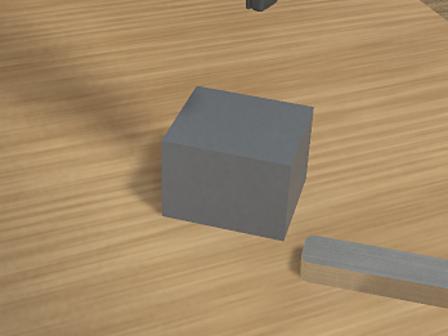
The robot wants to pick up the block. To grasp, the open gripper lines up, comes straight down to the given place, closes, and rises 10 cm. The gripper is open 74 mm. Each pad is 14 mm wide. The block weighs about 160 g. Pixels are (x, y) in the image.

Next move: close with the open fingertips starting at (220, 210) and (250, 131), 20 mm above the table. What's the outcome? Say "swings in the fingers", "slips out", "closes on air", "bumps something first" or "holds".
holds
